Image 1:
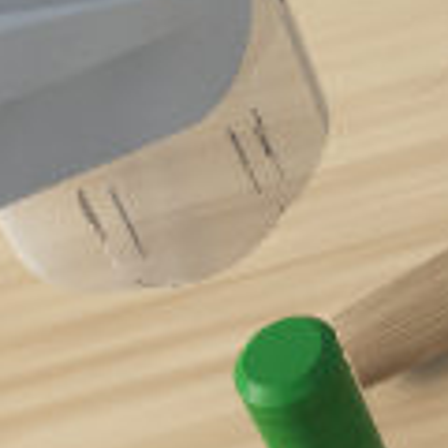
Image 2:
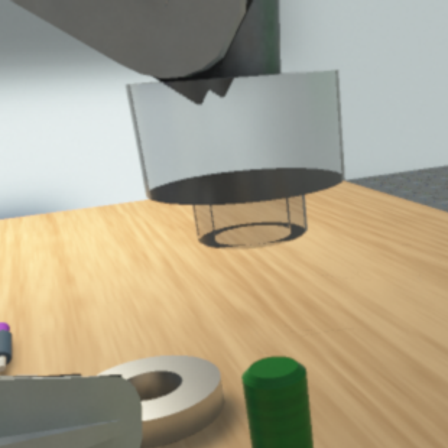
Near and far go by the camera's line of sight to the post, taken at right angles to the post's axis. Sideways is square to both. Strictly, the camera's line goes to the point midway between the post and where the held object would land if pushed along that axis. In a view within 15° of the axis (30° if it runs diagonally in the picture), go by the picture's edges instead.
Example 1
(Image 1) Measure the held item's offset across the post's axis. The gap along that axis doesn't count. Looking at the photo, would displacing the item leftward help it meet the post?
No
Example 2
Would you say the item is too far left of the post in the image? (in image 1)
Yes
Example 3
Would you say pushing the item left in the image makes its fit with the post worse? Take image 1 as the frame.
Yes
